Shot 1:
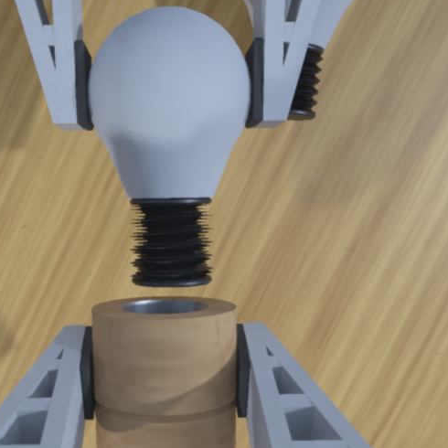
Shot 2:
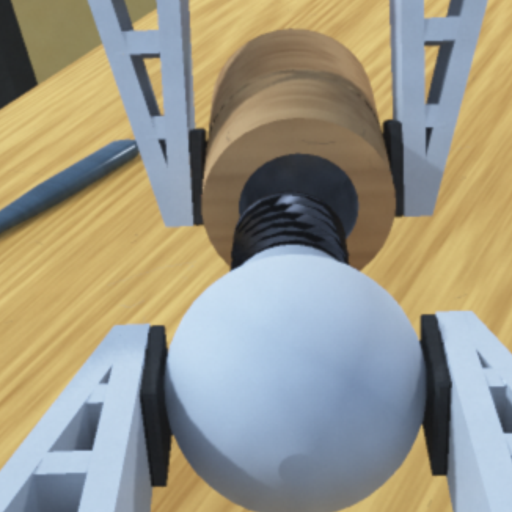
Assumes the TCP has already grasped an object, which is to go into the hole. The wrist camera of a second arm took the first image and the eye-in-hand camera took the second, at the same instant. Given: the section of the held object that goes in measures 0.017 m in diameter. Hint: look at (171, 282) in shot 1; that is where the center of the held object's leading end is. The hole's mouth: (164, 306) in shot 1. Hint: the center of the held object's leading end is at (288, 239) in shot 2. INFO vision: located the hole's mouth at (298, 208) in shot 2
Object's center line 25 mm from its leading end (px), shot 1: (170, 156)
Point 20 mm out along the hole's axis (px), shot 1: (162, 205)
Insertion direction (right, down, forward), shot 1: [0.01, 0.98, 0.18]
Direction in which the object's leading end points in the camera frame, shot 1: [0.02, 0.98, 0.18]
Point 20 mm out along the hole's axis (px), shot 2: (302, 276)
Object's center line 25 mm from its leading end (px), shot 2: (293, 333)
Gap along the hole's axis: 4.4 mm
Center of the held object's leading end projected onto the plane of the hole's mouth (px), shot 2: (288, 225)
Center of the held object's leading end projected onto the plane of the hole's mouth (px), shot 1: (172, 304)

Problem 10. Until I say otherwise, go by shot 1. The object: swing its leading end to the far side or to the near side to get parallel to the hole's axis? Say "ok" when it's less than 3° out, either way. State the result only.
ok

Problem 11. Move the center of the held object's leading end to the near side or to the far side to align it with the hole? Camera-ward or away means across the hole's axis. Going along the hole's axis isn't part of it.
Near side

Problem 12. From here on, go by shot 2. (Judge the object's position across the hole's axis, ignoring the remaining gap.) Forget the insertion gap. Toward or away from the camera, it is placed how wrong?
Too far away from the camera

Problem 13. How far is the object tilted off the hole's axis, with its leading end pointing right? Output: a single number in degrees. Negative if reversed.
0
